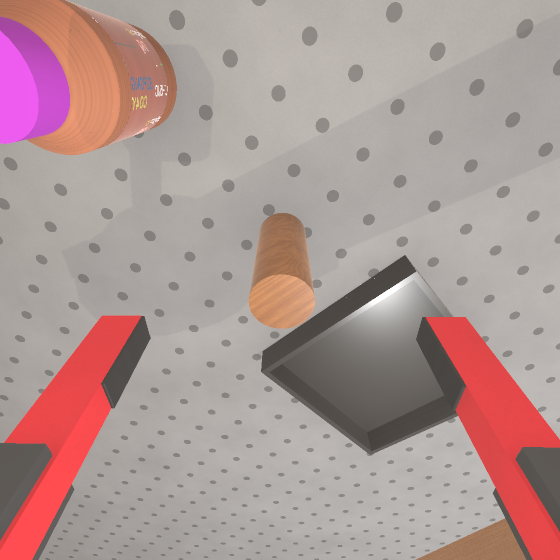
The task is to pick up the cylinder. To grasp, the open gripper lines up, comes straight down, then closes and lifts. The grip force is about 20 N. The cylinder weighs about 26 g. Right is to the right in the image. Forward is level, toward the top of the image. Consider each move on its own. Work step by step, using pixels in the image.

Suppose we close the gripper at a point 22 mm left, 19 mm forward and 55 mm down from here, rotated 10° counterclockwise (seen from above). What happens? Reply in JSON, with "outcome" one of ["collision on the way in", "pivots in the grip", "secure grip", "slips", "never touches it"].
Open fingertips: (139, 232) and (337, 199)
Their height above the table: 40 mm
Way in: clear.
Between the pads: nothing. They close 11 mm to the side of it.
Answer: {"outcome": "never touches it"}

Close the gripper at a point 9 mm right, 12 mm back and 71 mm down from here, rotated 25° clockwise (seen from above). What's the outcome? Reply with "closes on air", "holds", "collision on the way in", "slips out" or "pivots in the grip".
Open fingertips: (218, 225) and (370, 289)
Their height above the table: 24 mm
Way in: clear.
The fingers overlap it by 46 mm from their tips.
Width at the pads: 27 mm
Once gripped, the pads press on it head-on.
Weight: about 26 g
Center of mass: (282, 262), 0 mm horizontally from the middle of where it's gripped
The pads can hold that.
Answer: holds

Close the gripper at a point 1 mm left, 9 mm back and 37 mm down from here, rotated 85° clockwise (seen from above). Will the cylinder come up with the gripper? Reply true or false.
Open fingertips: (269, 188) and (287, 363)
Their height above the table: 58 mm
Way in: clear.
The fingers overlap it by 12 mm from their tips.
Width at the pads: 27 mm
Once gripped, the pads press on it head-on.
Weight: about 26 g
Center of mass: (282, 262), 1 mm horizontally from the middle of where it's gripped
The pads can hold that.
Answer: true

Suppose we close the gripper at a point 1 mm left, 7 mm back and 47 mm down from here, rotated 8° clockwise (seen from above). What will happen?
Open fingertips: (181, 262) and (374, 286)
Their height above the table: 48 mm
Way in: clear.
The fingers overlap it by 22 mm from their tips.
Width at the pads: 27 mm
Once gripped, the pads press on it head-on.
Weight: about 26 g
Center of mass: (282, 262), 0 mm horizontally from the middle of where it's gripped
The pads can hold that.
Answer: It's held firmly, and lifts cleanly.

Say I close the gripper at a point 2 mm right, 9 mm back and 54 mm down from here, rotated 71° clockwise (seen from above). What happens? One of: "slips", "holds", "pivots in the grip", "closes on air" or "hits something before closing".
Open fingertips: (252, 181) and (312, 338)
Their height above the table: 42 mm
Way in: clear.
The fingers overlap it by 29 mm from their tips.
Width at the pads: 27 mm
Once gripped, the pads press on it head-on.
Weight: about 26 g
Center of mass: (282, 262), 2 mm horizontally from the middle of where it's gripped
The pads can hold that.
Answer: holds

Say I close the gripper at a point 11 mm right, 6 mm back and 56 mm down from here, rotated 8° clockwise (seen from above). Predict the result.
Open fingertips: (211, 252) and (395, 275)
Their height above the table: 39 mm
Way in: clear.
The fingers overlap it by 31 mm from their tips.
Width at the pads: 28 mm
Once gripped, the pads press on it head-on.
Weight: about 26 g
Center of mass: (282, 262), 3 mm horizontally from the middle of where it's gripped
The pads can hold that.
Answer: It's held firmly, and lifts cleanly.

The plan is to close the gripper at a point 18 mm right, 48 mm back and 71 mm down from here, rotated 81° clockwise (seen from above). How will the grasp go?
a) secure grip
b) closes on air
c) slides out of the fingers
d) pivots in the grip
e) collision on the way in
Open fingertips: (303, 244) and (321, 367)
Their height above the table: 25 mm
Way in: a finger hits the cylinder at (299, 292).
Answer: e

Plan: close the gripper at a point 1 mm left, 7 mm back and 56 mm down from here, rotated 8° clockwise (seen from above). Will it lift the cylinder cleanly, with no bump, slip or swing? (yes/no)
Open fingertips: (186, 254) and (370, 277)
Their height above the table: 39 mm
Way in: clear.
The fingers overlap it by 31 mm from their tips.
Width at the pads: 27 mm
Once gripped, the pads press on it head-on.
Weight: about 26 g
Center of mass: (282, 262), 0 mm horizontally from the middle of where it's gripped
The pads can hold that.
Answer: yes
